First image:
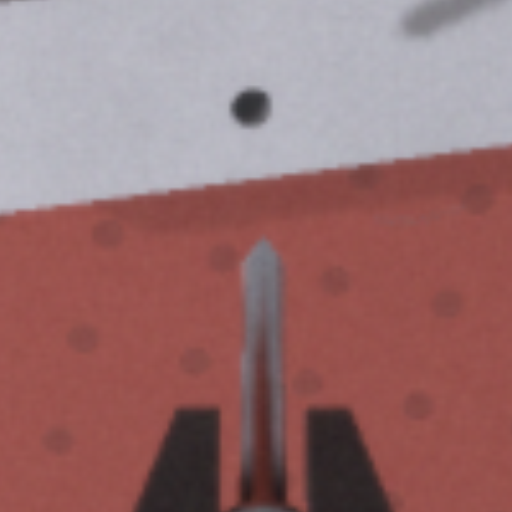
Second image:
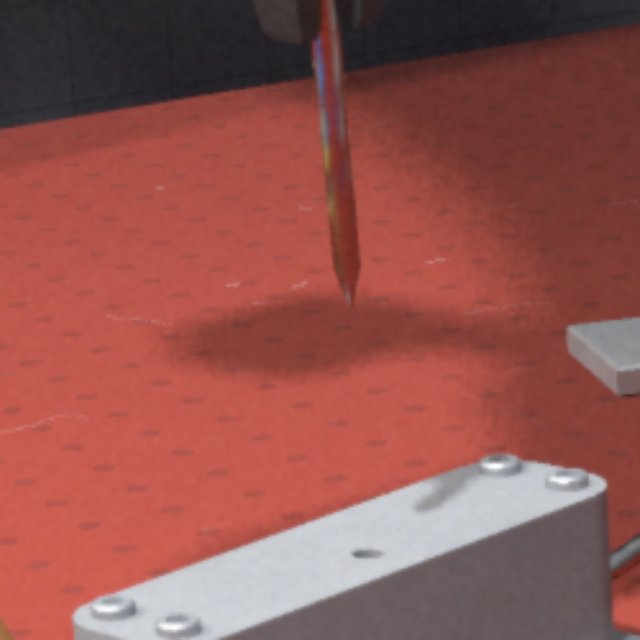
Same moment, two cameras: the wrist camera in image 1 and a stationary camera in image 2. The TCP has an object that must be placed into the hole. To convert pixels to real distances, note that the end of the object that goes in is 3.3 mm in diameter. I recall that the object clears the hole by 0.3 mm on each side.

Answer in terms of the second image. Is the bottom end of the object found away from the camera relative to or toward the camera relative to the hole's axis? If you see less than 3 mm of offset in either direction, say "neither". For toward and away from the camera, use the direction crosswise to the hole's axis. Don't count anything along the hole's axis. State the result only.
neither
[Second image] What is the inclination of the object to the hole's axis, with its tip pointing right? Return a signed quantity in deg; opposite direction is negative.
+1.4
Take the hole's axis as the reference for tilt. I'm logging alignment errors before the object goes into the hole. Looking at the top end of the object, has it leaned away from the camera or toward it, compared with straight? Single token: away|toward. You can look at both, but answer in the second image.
toward
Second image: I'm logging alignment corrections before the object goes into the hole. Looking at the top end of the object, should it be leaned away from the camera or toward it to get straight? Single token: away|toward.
away
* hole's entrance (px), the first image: [252, 108]
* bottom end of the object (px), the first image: [263, 240]
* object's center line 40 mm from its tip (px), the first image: [263, 498]
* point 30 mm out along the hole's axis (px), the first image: [269, 232]
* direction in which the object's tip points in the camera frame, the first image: [0.00, -0.31, 0.95]
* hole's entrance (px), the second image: [368, 552]
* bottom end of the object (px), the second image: [350, 306]
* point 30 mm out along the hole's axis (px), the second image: [353, 312]
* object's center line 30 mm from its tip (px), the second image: [328, 61]
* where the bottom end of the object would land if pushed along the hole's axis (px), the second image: [367, 554]
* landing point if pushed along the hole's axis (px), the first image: [247, 111]
